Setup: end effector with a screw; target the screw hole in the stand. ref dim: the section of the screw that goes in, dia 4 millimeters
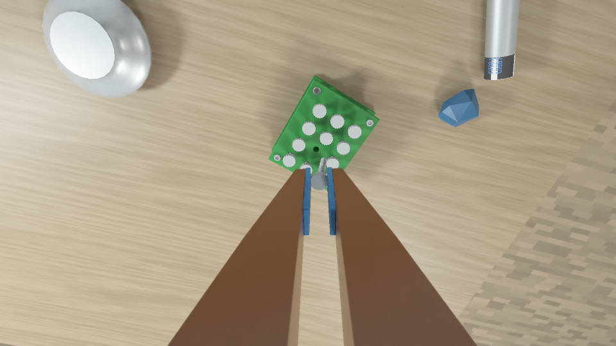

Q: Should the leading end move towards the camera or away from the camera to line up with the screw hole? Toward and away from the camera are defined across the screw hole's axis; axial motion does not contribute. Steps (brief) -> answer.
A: Leading end at (323, 160), screw hole at (316, 149)
Gap along the axis ≈ 44.6 mm
Pushed straight in, it lands at (322, 136)
Its miss has a component of 12.8 px towards the camera
Scale that way ≈ 1.24 px/mm
Offset = 12.8 / 1.24 = 10.3 mm
Final answer: away
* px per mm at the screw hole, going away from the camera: 1.2
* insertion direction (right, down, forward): [0.02, -0.44, 0.90]
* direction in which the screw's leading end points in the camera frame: [0.13, -0.44, 0.89]
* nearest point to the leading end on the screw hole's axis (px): (315, 175)
